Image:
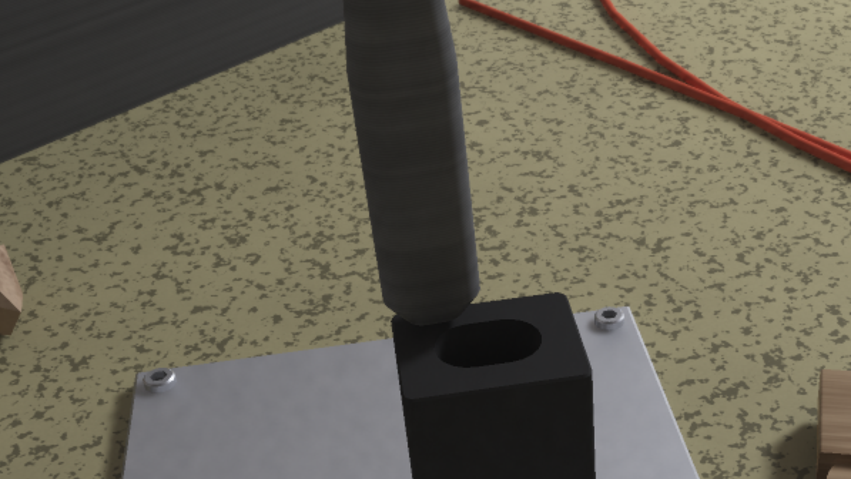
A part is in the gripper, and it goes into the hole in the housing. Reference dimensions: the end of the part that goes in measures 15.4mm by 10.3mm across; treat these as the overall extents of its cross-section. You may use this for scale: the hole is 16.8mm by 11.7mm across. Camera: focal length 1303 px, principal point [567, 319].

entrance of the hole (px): [488, 342]
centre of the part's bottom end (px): [434, 311]
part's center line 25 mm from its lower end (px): [416, 176]
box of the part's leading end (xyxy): [405, 298, 462, 325]
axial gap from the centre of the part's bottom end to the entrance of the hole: 1.5 mm
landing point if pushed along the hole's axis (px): [435, 319]

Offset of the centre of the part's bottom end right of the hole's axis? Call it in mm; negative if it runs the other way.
-7.9

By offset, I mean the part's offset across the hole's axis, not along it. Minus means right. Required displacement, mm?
-7.9 mm

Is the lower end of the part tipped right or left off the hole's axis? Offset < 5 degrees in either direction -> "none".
none

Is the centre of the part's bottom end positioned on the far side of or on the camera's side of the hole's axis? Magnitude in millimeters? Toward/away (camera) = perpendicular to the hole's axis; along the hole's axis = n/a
7.8 mm to the far side

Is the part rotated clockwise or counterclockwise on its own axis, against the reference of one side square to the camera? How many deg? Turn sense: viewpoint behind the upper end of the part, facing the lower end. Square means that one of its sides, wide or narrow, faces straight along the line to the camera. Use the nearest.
4.4 degrees counterclockwise

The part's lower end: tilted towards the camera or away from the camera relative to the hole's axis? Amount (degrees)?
2.6 degrees away

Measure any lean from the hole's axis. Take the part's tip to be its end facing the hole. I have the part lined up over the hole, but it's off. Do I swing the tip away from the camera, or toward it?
Toward the camera.
